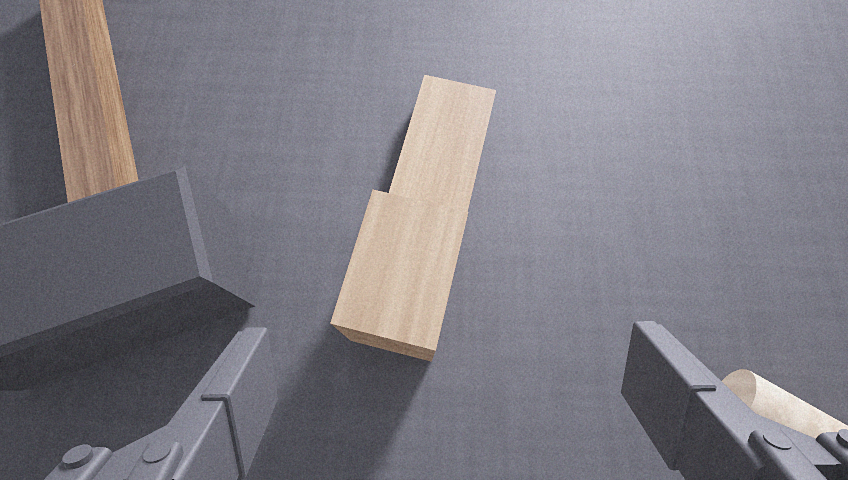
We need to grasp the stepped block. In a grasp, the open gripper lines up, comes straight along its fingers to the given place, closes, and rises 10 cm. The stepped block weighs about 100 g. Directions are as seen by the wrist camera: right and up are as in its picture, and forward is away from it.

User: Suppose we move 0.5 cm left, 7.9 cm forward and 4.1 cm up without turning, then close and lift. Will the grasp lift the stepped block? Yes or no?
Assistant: Yes

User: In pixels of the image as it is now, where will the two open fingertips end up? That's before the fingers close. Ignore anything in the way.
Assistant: (318, 233) and (543, 230)

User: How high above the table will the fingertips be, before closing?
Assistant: 1.3 cm
